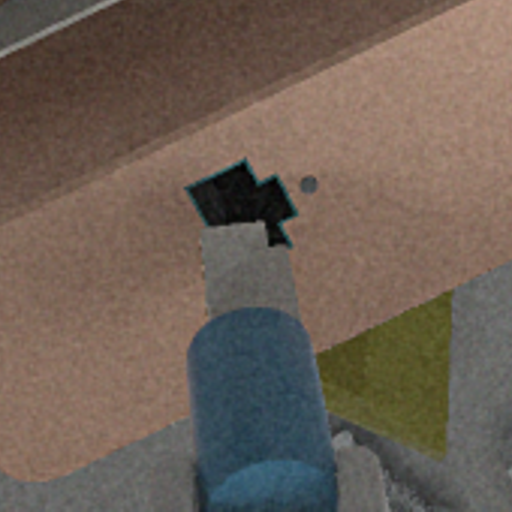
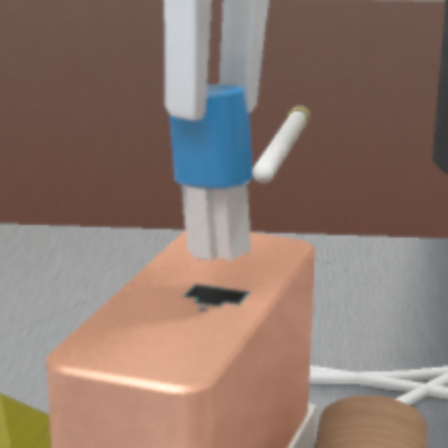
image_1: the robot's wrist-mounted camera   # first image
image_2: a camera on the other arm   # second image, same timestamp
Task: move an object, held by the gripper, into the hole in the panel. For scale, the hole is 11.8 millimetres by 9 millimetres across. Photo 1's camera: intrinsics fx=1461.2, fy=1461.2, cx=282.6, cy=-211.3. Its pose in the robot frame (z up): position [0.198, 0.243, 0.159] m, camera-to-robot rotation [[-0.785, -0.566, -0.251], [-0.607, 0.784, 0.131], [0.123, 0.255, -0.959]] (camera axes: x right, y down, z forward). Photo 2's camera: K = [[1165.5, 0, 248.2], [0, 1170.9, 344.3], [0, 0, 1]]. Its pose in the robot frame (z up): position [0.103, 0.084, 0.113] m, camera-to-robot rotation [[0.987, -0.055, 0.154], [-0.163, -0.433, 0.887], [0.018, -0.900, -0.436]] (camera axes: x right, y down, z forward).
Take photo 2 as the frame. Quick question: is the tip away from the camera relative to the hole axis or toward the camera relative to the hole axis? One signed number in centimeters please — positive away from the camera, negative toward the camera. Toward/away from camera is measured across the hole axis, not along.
0.1

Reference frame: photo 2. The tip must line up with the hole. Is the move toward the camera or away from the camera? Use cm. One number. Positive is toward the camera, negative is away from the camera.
0.1

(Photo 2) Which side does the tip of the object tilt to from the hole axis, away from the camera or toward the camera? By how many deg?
Toward, 4.0°

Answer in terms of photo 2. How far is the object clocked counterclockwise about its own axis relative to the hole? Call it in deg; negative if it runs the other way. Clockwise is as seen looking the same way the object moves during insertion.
-21.3
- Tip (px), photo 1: (235, 269)
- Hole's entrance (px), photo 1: (239, 217)
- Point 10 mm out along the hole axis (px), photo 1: (248, 269)
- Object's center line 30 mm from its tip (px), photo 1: (269, 503)
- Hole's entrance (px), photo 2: (216, 294)
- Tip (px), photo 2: (219, 252)
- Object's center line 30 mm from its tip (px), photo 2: (208, 105)
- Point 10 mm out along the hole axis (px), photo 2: (217, 249)
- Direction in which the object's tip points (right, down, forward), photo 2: [0.06, 0.93, 0.37]
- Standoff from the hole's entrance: 0.9 cm
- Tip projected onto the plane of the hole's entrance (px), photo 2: (219, 291)
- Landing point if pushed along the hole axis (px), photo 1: (227, 223)
